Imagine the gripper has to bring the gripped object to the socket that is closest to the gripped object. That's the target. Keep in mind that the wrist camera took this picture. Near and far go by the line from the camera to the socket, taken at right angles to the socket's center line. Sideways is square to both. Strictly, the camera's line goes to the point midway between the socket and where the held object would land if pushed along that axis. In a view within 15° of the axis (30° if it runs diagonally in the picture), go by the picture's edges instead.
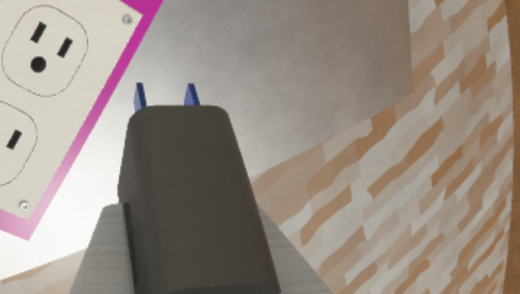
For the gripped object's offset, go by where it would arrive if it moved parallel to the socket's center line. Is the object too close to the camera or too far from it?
Too far

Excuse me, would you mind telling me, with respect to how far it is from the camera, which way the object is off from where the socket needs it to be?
Too far from the camera

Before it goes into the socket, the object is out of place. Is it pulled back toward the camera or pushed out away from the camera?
Pushed out

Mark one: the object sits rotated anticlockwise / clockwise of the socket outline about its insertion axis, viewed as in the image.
anticlockwise

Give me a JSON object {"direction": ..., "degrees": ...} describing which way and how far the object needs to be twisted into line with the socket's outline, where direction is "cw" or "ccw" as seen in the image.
{"direction": "cw", "degrees": 34}

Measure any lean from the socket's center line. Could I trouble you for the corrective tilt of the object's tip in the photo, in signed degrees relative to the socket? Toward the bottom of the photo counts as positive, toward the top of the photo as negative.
+33°
